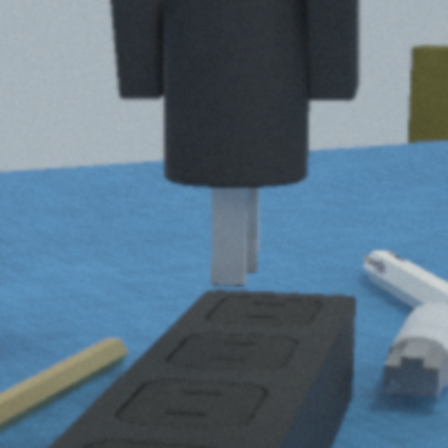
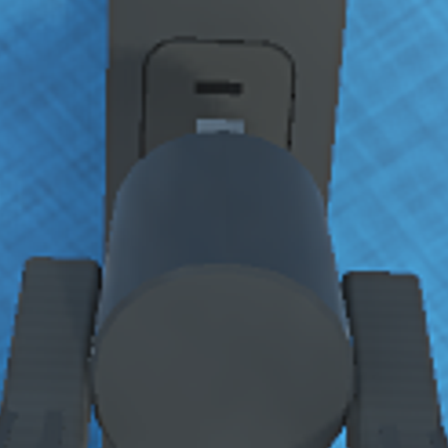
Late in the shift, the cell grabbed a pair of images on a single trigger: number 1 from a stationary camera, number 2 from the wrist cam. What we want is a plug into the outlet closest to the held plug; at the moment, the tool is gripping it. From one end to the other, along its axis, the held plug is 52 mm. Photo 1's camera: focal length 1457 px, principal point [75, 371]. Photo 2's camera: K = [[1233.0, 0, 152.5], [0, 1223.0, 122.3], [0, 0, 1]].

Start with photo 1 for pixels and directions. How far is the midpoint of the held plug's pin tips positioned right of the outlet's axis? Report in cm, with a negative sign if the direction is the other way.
0.00

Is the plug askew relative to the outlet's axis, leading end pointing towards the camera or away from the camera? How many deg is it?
towards, 0.2°

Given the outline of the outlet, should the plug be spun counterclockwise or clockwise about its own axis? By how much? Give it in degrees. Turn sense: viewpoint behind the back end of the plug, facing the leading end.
0.0°

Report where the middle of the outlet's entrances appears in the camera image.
[233, 351]

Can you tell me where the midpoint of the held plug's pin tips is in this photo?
[234, 279]

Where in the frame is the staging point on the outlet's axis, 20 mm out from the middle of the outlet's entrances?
[235, 247]

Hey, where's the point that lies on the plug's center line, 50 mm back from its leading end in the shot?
[238, 5]

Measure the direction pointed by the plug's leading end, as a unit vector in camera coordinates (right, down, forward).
[0.02, 0.97, 0.25]

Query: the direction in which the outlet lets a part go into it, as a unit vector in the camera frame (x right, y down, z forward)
[0.01, 0.97, 0.26]

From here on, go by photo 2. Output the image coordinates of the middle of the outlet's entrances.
[216, 127]

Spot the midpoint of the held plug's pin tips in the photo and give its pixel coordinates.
[217, 166]

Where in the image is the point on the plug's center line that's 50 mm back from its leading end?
[221, 373]

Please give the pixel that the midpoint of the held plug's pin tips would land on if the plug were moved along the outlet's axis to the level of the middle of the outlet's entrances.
[216, 126]

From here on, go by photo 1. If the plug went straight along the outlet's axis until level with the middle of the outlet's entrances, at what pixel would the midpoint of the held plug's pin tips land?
[233, 350]
